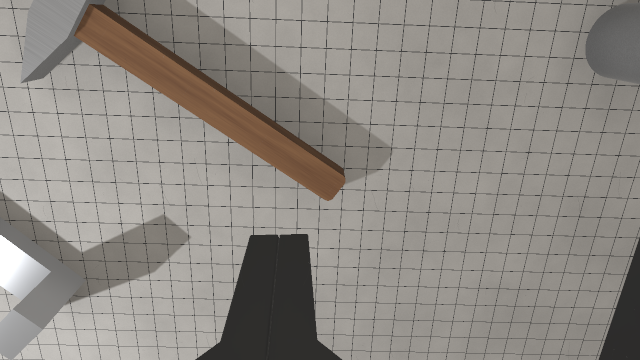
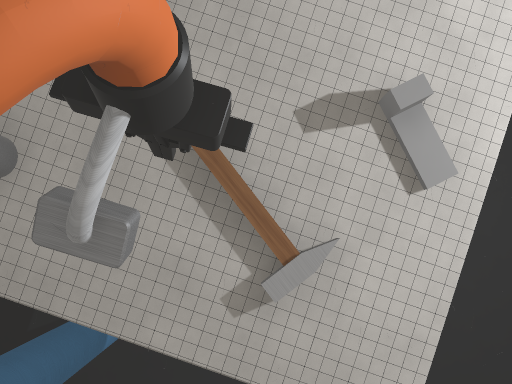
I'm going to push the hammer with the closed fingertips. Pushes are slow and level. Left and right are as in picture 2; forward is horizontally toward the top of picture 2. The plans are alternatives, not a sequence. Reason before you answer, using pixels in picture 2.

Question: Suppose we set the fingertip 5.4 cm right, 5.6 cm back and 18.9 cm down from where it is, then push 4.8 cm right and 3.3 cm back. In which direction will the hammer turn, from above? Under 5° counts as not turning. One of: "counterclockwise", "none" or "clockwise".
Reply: Center of mass: [289, 260]
Path: [240, 226] to [283, 256]
Looking along the push, its line passes 0.1 cm left of the center of mass.
The fingertip meets that side 72° from head-on, so it slides along it, and the force ends up left of the center of mass.
That turns it clockwise.
Answer: clockwise

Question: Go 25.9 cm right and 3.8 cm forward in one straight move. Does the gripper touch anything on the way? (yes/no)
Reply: Path of the gripper's tip: [165, 153] to [494, 105]
Height above the table: 20.1 cm to 20.1 cm
Nothing is in the way.
Answer: no

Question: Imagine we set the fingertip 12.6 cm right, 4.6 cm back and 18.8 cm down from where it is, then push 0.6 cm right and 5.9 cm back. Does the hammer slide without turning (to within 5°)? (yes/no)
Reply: Center of mass: [289, 260]
Path: [305, 216] to [311, 270]
Looking along the push, its line passes 2.3 cm left of the center of mass.
Pushing on the left turns it clockwise.
Answer: no

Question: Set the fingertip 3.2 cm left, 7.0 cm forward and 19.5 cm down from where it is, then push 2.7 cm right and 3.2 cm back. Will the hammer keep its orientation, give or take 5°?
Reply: Center of mass: [289, 260]
Path: [164, 114] to [188, 142]
Looking along the push, its line passes 0.1 cm right of the center of mass.
That leaves almost no lever to turn it.
Answer: Yes

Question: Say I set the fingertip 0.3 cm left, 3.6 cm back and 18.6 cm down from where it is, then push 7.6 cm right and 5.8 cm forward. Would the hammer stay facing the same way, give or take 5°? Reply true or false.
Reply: Center of mass: [289, 260]
Path: [188, 207] to [257, 154]
Looking along the push, its line passes 11.4 cm left of the center of mass.
Pushing on the left turns it clockwise.
Answer: false

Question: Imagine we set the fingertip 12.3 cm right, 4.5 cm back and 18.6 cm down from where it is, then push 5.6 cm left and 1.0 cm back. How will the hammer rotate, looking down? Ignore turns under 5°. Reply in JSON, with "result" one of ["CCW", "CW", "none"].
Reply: Center of mass: [289, 260]
Path: [302, 215] to [251, 225]
Looking along the push, its line passes 4.6 cm right of the center of mass.
Pushing on the right turns it counterclockwise.
Answer: {"result": "CCW"}
